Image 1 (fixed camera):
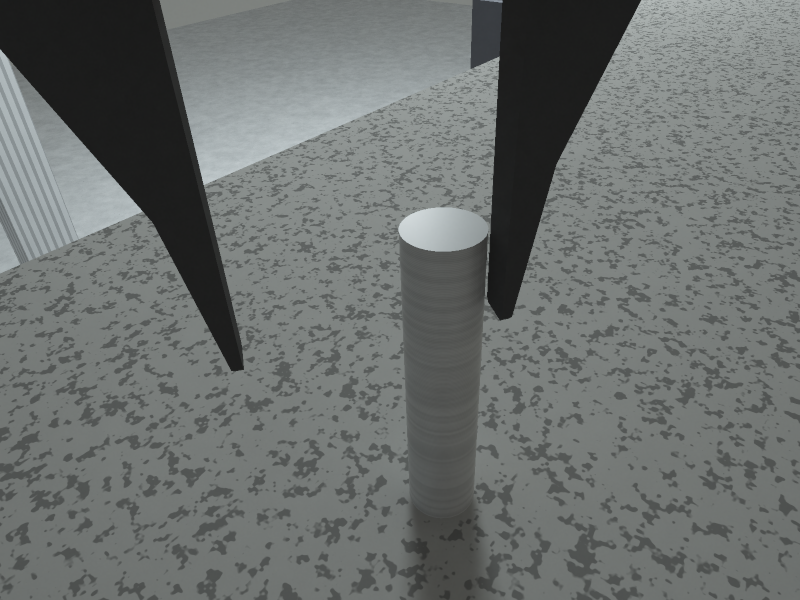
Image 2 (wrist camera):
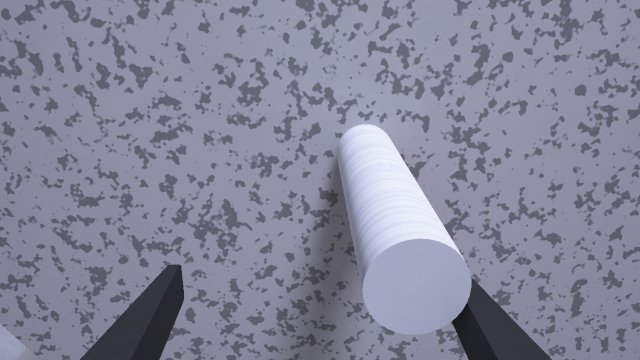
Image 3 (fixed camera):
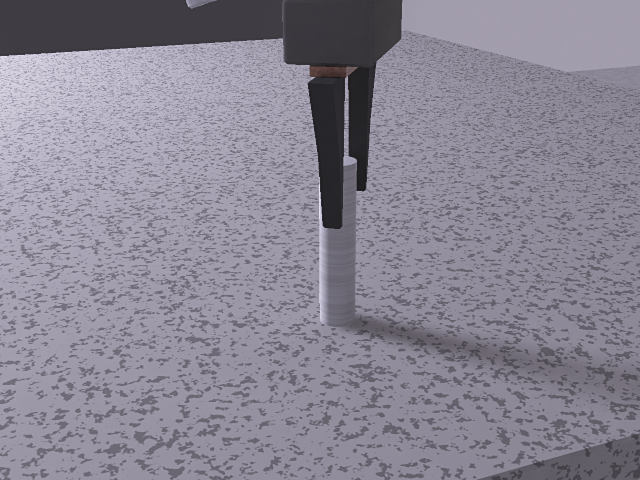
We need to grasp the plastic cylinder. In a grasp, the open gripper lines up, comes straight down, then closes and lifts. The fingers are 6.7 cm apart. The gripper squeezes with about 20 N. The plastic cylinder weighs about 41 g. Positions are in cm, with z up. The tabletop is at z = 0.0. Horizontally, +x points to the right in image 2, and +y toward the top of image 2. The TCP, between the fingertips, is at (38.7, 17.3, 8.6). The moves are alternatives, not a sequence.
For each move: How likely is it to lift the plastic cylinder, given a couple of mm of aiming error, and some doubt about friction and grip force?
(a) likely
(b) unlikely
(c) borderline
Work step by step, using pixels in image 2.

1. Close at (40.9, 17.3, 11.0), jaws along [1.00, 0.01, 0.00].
Open fingertips: (262, 334) and (573, 329)
Their height above the table: 11.0 cm
Way in: clear.
Between the pads: nothing. They close 0.2 cm short of it.
Answer: b

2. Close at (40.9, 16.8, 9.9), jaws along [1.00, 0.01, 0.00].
Open fingertips: (263, 326) and (545, 321)
Their height above the table: 9.9 cm
Way in: clear.
The fingers overlap it by 0.8 cm from their tips.
They meet a corner or a slope.
That's too steep for friction to hold.
Answer: b

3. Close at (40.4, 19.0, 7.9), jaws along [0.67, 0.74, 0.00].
Open fingertips: (294, 291) and (473, 113)
Their height above the table: 7.9 cm
Way in: clear.
The fingers overlap it by 2.9 cm from their tips.
Width at the pads: 2.2 cm
Once gripped, the pads press on it about 15° from head-on.
Weight: about 41 g
Center of mass: (382, 198), 0.8 cm horizontally from the middle of where it's gripped
The pads can hold that.
Answer: a

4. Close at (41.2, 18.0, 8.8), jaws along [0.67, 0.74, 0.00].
Open fingertips: (322, 341) and (514, 160)
Their height above the table: 8.8 cm
Way in: clear.
The fingers overlap it by 1.9 cm from their tips.
Width at the pads: 2.2 cm
Once gripped, the pads press on it head-on.
Weight: about 41 g
Center of mass: (382, 198), 0.4 cm horizontally from the middle of where it's gripped
The pads can hold that.
Answer: a

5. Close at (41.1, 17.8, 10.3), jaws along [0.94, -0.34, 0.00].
Open fingertips: (277, 252) and (550, 339)
Their height above the table: 10.3 cm
Way in: clear.
The fingers overlap it by 0.5 cm from their tips.
Width at the pads: 2.2 cm
Once gripped, the pads press on it head-on.
Weight: about 41 g
Center of mass: (382, 198), 0.4 cm horizontally from the middle of where it's gripped
The pads can hold that.
Answer: a

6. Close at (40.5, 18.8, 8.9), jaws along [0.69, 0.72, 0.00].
Open fingertips: (293, 316) and (491, 133)
Their height above the table: 8.9 cm
Way in: clear.
The fingers overlap it by 1.9 cm from their tips.
Width at the pads: 2.2 cm
Once gripped, the pads press on it head-on.
Weight: about 41 g
Center of mass: (382, 198), 0.7 cm horizontally from the middle of where it's gripped
The pads can hold that.
Answer: a

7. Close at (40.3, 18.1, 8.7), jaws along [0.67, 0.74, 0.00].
Open fingertips: (289, 334) and (475, 154)
Their height above the table: 8.7 cm
Way in: clear.
The fingers overlap it by 2.1 cm from their tips.
Width at the pads: 2.3 cm
Once gripped, the pads press on it head-on.
Weight: about 41 g
Center of mass: (382, 198), 0.4 cm horizontally from the middle of where it's gripped
The pads can hold that.
Answer: a

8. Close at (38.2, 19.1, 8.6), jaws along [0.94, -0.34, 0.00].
Open fingertips: (161, 170) and (419, 255)
Their height above the table: 8.6 cm
Way in: a finger hits the plastic cylinder at (447, 283).
Answer: b
